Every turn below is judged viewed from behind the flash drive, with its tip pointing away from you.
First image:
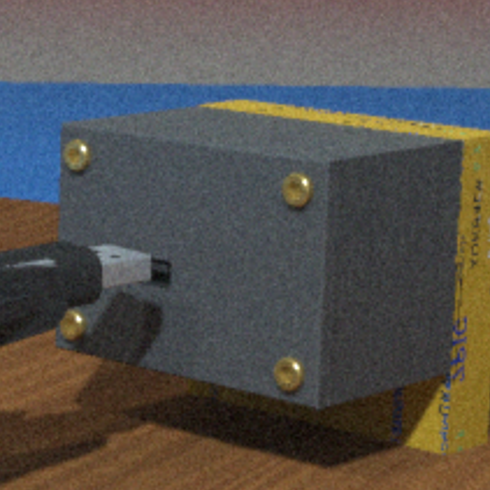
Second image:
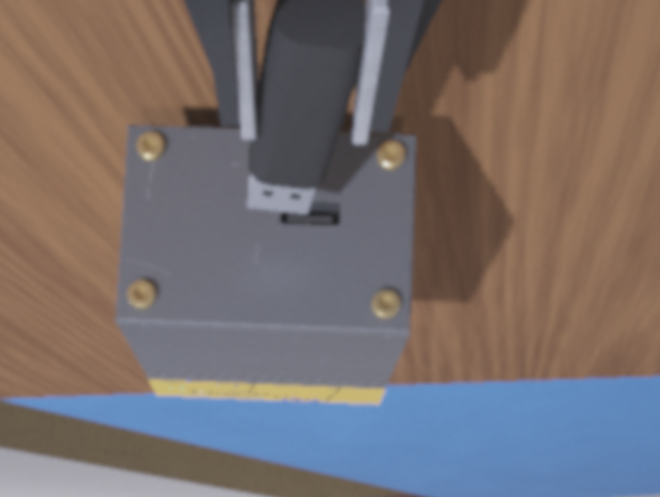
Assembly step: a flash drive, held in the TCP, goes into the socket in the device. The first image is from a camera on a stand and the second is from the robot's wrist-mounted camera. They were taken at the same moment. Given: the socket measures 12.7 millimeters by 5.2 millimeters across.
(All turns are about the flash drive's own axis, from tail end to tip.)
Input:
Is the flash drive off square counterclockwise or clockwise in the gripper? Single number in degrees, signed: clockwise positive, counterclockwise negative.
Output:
-0.2
